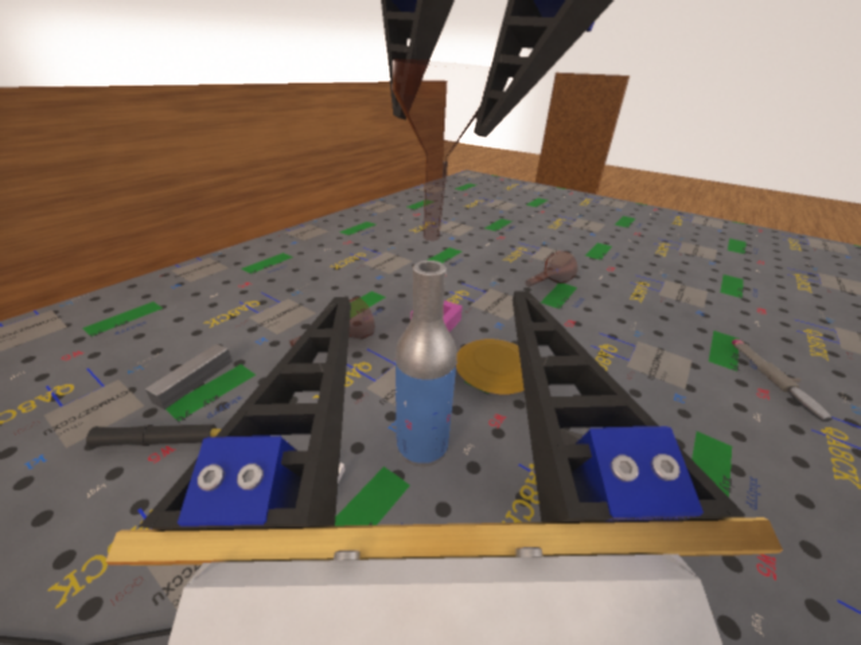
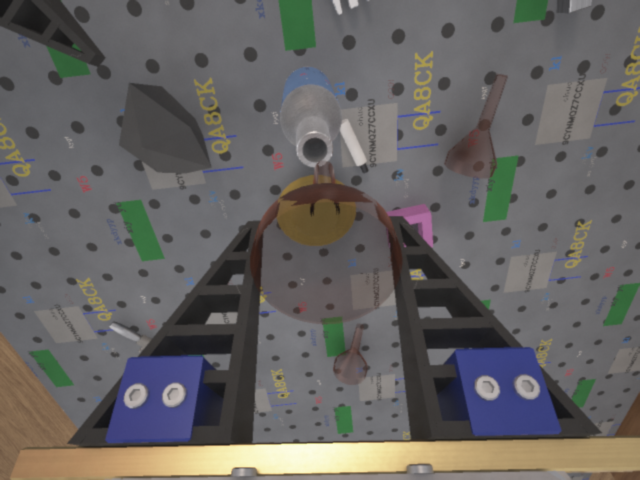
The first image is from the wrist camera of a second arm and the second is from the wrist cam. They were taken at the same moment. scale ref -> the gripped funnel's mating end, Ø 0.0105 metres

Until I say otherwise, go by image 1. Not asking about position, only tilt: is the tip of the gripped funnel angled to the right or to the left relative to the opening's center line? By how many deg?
Left, 2 degrees
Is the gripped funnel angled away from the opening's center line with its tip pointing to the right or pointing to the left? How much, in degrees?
Left, 2 degrees
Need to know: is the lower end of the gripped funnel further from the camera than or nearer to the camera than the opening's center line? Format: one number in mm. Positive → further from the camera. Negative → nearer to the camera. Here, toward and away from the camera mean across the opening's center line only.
5.3
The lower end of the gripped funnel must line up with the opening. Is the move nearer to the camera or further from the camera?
Nearer
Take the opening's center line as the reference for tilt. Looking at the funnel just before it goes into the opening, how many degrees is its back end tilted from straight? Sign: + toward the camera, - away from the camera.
+3°
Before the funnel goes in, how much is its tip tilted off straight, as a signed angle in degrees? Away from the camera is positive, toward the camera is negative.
+3°
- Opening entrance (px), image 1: (429, 267)
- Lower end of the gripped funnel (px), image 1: (431, 237)
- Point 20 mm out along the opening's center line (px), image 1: (431, 230)
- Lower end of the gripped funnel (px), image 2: (324, 169)
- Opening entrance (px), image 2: (314, 150)
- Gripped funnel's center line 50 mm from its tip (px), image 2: (325, 224)
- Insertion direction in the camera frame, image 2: [-0.05, -0.53, 0.85]
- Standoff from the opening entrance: 14.2 mm
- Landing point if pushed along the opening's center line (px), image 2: (322, 158)
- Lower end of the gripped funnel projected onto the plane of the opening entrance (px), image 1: (430, 262)
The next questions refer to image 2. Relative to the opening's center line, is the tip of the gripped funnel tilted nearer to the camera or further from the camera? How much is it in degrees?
Further, 1 degree
